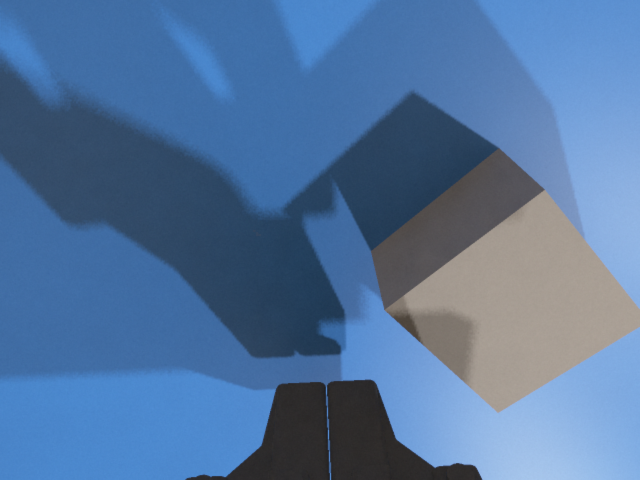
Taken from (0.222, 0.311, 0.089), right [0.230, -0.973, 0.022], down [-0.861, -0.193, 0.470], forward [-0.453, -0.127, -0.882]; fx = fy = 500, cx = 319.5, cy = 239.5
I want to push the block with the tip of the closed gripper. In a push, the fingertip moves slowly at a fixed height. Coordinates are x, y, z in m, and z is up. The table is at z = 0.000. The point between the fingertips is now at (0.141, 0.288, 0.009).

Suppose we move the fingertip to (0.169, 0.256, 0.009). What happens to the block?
It slides, and turns counterclockwise by about 50° (seen from above).
